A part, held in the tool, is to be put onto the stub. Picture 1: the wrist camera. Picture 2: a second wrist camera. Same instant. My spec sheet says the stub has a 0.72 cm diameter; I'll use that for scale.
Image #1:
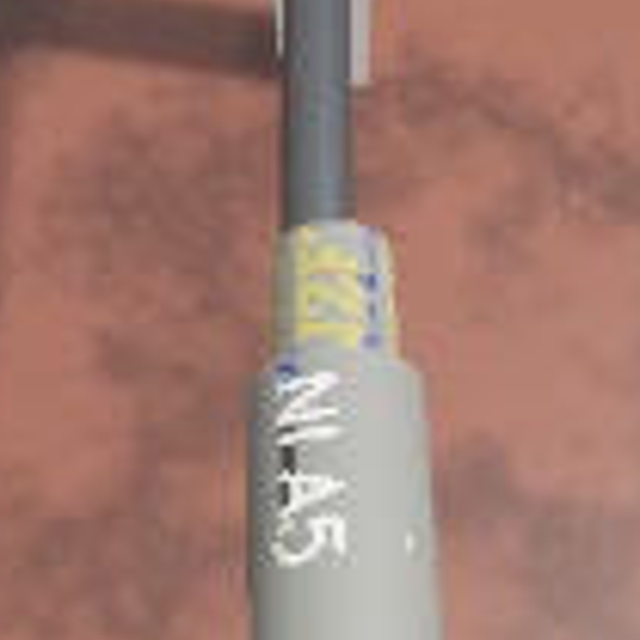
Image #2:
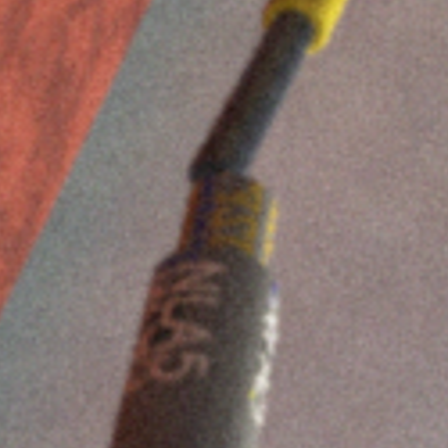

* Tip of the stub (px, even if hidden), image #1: [316, 261]
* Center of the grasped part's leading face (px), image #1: [330, 256]
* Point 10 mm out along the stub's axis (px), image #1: [317, 357]
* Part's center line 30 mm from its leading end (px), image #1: [341, 541]
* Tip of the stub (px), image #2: [212, 182]
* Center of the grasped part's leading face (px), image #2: [231, 204]
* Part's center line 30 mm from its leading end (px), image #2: [195, 386]
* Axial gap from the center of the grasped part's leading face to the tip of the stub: 1.2 mm
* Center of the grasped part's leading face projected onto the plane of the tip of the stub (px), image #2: [234, 198]
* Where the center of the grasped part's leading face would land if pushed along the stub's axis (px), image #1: [330, 245]
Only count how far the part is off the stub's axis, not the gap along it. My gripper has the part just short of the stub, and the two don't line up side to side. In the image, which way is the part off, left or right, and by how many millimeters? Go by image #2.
Right, 3.6 mm
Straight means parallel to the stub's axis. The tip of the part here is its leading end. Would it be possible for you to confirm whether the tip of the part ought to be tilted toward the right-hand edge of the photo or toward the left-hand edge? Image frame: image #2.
It ought to be tilted toward the right-hand edge.
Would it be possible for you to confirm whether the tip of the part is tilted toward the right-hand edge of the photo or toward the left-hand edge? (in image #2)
It is tilted toward the left-hand edge.
